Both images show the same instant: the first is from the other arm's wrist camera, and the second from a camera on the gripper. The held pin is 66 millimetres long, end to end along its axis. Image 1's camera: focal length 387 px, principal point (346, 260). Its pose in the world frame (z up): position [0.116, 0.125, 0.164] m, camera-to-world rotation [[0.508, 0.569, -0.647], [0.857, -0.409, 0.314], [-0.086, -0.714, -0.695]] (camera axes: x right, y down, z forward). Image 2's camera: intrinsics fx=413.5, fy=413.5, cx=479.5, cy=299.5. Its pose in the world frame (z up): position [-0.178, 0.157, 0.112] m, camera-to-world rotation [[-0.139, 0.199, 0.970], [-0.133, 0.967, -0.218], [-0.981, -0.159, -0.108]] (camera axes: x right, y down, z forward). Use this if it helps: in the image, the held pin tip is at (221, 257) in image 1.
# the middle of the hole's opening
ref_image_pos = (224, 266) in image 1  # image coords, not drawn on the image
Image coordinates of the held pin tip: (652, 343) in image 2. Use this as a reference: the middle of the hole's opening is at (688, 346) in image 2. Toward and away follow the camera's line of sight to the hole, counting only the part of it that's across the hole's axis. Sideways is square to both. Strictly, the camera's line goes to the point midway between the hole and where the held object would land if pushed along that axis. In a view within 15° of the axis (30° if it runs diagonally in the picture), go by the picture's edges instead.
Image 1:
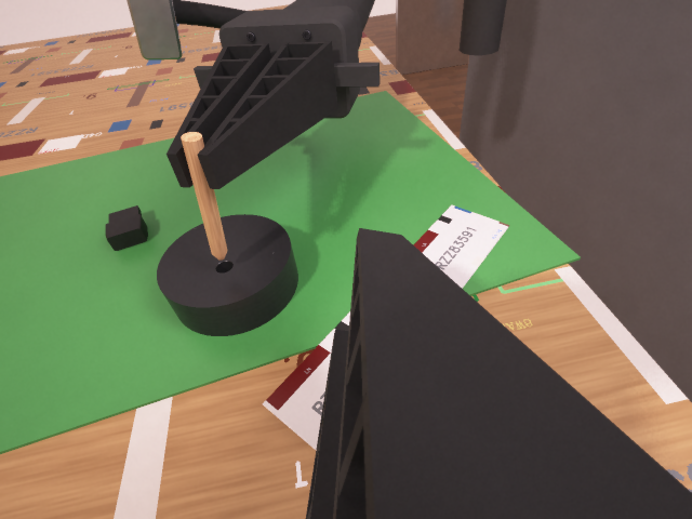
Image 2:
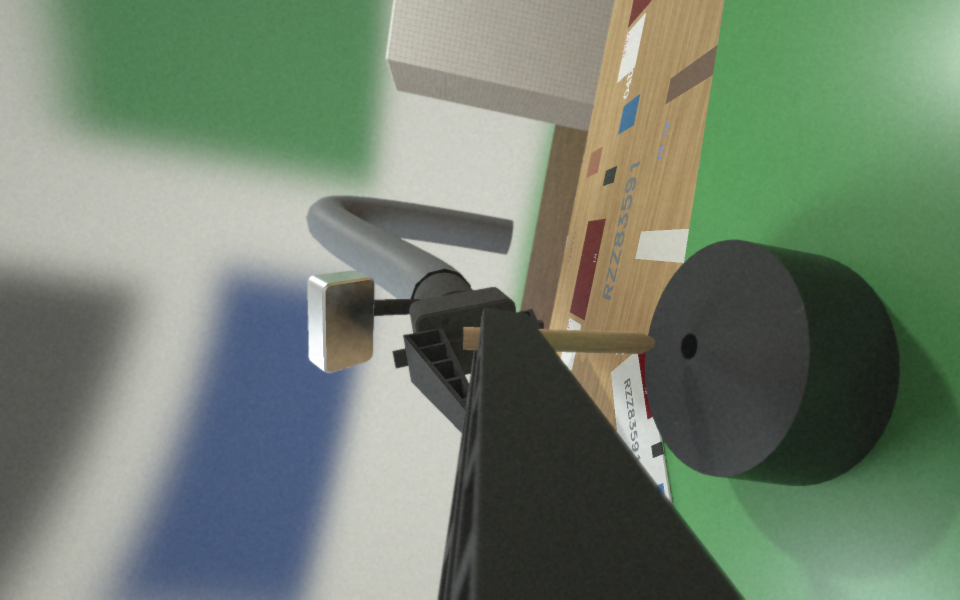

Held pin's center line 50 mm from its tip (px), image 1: (200, 172)
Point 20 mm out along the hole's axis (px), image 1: (212, 238)
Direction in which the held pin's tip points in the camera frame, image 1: [-0.06, 0.70, 0.72]
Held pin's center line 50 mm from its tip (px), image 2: (510, 339)
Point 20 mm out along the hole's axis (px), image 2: (633, 337)
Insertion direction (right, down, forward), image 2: [0.98, 0.16, 0.11]
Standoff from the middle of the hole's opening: 10.3 mm
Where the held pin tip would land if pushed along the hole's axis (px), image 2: (680, 347)
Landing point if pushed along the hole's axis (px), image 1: (227, 271)
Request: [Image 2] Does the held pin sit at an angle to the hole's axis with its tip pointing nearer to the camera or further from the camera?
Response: Nearer
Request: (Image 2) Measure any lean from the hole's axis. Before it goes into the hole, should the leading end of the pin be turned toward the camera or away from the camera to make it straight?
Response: away
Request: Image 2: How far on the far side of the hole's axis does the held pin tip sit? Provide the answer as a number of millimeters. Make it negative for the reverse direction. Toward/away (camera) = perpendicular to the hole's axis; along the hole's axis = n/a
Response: 4.6
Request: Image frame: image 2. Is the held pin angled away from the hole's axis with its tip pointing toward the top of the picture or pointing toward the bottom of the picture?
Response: Up
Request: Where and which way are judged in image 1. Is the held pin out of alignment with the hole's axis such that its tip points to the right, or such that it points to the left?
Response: Left
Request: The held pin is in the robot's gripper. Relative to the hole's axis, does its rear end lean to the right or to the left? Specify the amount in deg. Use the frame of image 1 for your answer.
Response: Right, 7°
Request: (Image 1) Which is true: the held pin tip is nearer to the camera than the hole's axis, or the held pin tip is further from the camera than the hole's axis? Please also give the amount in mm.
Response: Nearer, 4.7 mm
